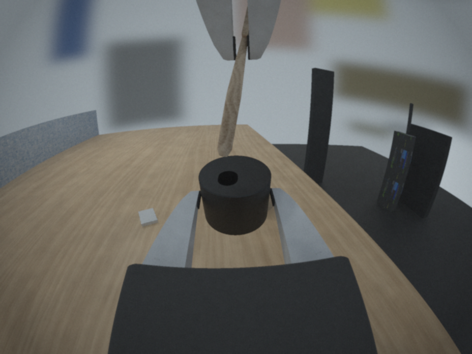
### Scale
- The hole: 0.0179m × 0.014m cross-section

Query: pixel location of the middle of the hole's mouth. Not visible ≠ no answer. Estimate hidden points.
(227, 177)
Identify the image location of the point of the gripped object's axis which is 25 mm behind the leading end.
(230, 116)
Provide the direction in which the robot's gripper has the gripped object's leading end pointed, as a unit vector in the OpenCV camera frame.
[-0.17, 0.94, 0.28]
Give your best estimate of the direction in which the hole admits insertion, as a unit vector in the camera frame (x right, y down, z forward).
[0.02, 0.82, 0.58]
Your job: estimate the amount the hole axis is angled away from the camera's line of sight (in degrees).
55
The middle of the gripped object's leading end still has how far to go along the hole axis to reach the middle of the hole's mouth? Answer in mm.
19.4 mm
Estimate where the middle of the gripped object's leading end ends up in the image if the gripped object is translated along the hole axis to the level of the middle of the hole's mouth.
(225, 180)
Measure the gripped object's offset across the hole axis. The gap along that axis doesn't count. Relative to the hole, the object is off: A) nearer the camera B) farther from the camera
A
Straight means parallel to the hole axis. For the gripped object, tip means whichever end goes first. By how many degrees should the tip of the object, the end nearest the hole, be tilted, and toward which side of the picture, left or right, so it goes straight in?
13° to the right
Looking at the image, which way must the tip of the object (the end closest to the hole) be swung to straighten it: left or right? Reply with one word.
right
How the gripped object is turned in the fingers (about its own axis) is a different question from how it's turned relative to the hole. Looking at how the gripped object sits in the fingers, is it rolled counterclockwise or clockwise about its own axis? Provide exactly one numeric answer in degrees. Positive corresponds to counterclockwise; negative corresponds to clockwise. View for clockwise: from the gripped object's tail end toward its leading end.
2
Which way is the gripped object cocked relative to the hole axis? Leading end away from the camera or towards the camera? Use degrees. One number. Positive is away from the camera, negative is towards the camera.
-18
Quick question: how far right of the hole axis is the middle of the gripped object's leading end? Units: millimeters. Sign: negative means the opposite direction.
-2.0
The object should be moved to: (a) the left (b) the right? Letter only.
b
